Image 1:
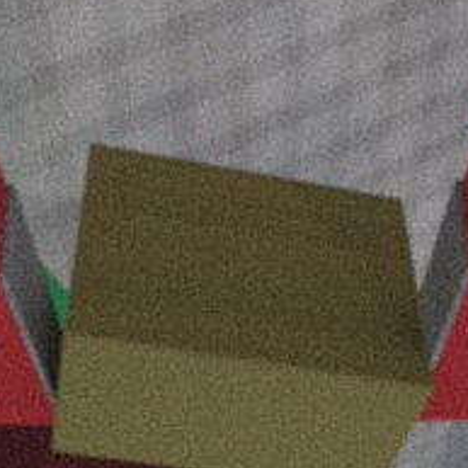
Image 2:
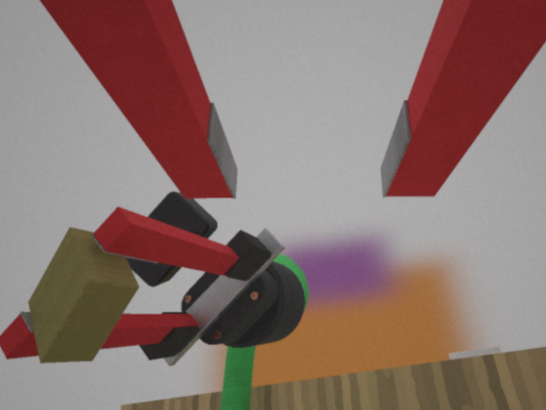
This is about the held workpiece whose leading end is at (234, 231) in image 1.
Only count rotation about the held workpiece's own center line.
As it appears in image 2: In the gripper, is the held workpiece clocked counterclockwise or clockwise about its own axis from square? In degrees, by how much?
Counterclockwise, 12°
